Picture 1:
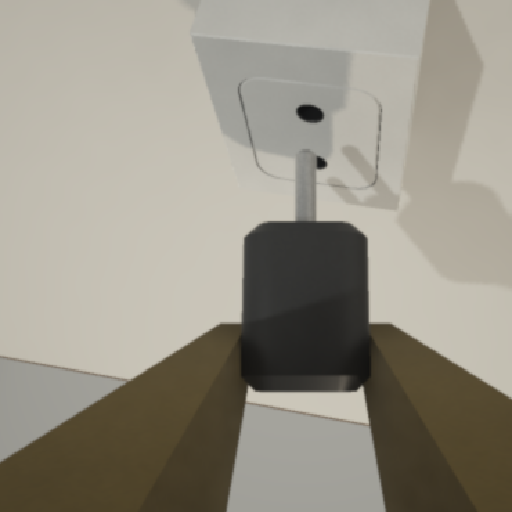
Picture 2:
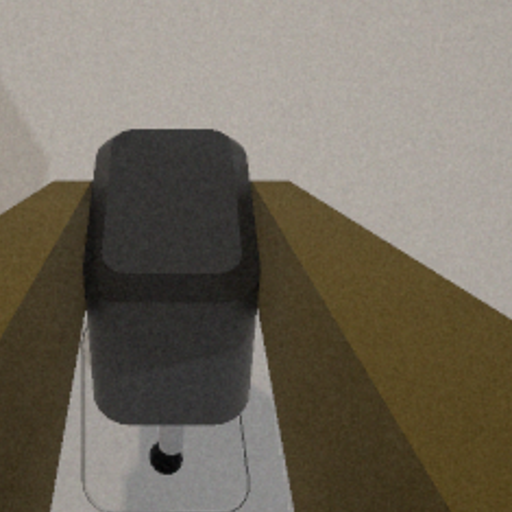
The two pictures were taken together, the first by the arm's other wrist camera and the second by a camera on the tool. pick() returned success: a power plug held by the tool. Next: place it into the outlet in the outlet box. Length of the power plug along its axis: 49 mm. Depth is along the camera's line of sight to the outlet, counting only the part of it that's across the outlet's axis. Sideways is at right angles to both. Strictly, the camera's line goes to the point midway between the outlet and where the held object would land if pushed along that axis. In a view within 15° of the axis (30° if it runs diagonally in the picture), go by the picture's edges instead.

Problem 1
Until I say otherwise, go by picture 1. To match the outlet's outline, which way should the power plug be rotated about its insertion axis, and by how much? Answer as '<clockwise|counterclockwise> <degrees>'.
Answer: counterclockwise 5
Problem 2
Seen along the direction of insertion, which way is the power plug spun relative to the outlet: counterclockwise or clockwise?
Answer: It's spun clockwise.
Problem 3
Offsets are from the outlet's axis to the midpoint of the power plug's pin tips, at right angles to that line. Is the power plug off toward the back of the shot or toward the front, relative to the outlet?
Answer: Toward the front
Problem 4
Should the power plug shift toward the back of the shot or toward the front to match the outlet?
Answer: Toward the back
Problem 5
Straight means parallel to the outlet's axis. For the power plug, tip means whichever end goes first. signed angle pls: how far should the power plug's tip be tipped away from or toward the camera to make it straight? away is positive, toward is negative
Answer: +10°
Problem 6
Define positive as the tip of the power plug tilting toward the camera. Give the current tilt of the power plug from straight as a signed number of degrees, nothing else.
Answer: 10
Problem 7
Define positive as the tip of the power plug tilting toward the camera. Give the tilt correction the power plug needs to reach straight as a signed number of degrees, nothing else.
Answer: -10
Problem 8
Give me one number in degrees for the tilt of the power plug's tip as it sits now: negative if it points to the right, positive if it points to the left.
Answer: +13°
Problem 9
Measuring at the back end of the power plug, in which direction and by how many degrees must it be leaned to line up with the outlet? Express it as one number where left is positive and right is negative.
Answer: +13°
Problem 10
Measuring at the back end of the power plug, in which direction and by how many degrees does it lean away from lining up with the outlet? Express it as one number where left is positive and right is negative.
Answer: -13°
